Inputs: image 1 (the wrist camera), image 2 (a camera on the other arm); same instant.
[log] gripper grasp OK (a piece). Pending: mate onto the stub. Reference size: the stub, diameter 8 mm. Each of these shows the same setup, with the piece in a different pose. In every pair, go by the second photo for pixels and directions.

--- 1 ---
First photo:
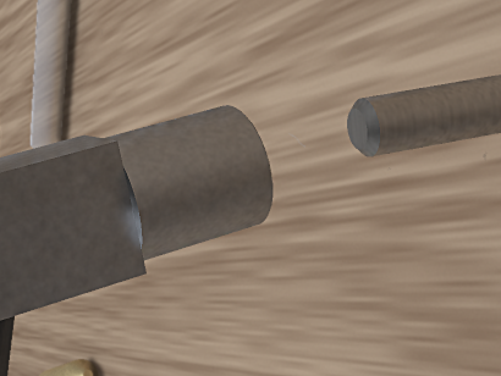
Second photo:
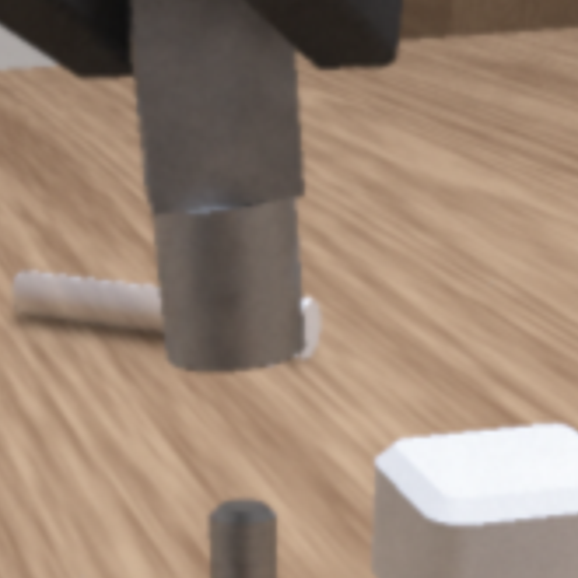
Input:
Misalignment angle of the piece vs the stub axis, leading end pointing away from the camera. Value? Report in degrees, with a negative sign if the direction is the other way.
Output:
+6.3
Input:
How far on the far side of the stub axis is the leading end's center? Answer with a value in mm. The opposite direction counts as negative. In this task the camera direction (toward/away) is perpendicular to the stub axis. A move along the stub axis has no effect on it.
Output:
-5.0
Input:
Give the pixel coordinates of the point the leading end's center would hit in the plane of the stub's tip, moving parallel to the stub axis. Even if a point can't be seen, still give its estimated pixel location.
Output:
[237, 516]

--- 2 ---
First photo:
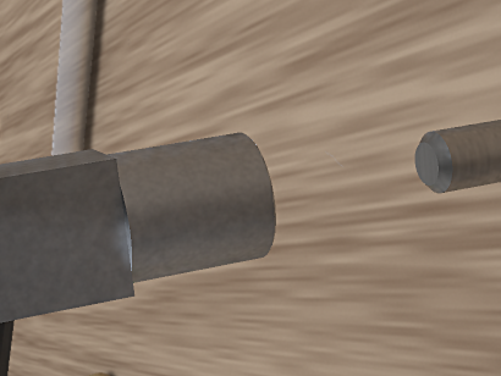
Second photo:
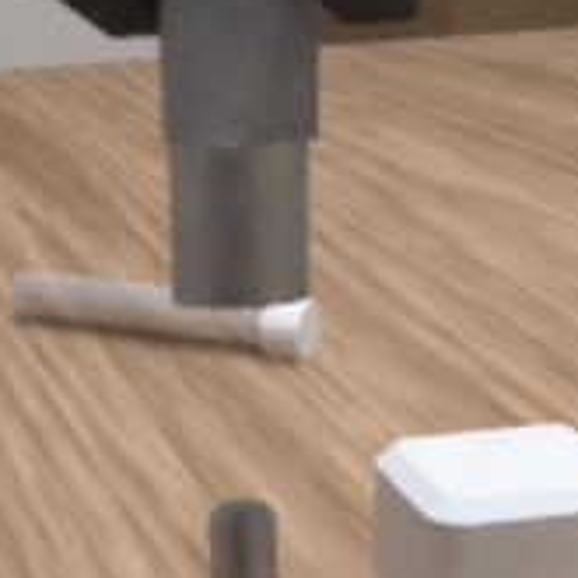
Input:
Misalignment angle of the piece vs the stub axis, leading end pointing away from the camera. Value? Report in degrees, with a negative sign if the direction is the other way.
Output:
-0.1
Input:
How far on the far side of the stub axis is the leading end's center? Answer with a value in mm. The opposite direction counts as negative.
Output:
0.0
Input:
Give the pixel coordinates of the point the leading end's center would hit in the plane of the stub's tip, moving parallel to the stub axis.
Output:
[242, 505]

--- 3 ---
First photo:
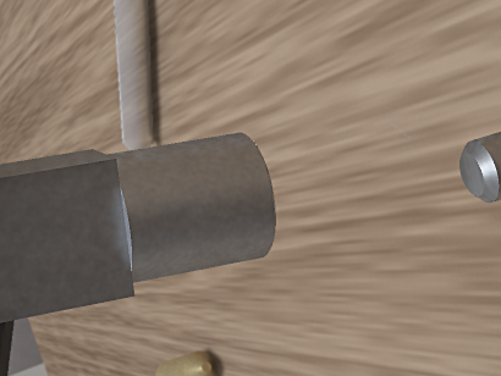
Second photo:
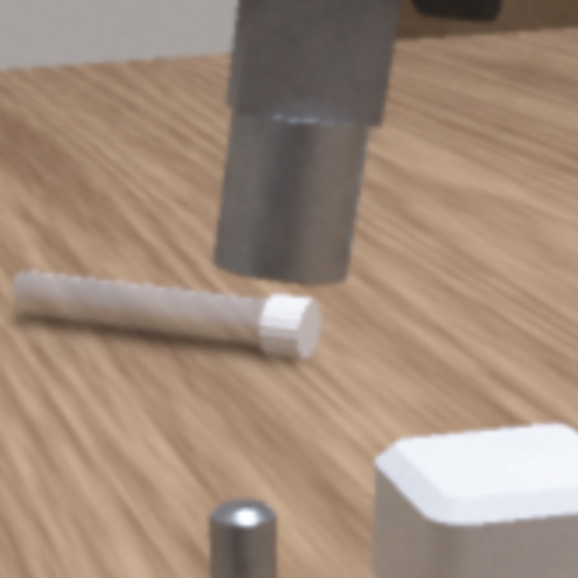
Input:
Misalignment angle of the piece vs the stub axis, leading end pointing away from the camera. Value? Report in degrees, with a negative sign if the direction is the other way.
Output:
+3.2
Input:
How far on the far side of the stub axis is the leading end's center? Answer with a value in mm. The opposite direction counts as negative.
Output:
+4.3
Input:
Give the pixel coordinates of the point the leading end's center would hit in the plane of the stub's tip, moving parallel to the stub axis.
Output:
[280, 495]

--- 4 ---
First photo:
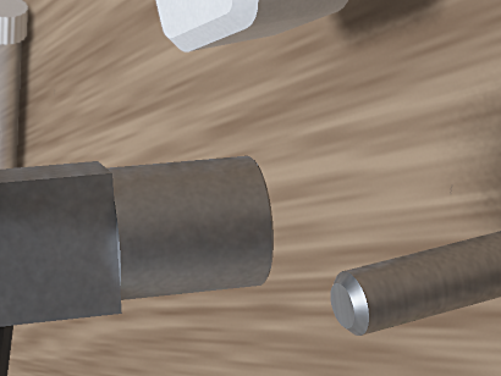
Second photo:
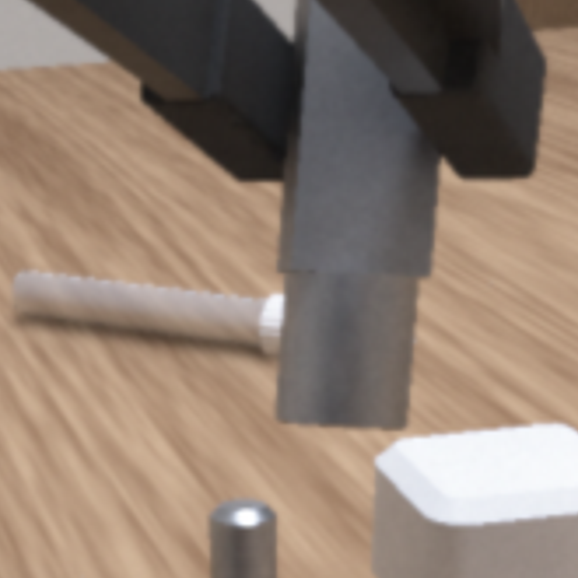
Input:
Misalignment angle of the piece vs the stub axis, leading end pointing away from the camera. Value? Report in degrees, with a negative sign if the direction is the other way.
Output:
-9.3
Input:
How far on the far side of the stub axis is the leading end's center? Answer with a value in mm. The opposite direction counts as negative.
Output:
+4.9
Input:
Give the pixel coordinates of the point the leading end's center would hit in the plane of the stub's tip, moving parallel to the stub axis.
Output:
[339, 494]
